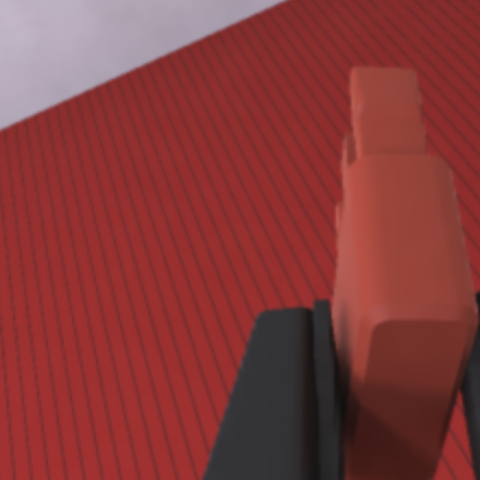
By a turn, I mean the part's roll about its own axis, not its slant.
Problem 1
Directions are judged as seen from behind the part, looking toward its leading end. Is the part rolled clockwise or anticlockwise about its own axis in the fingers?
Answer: Clockwise
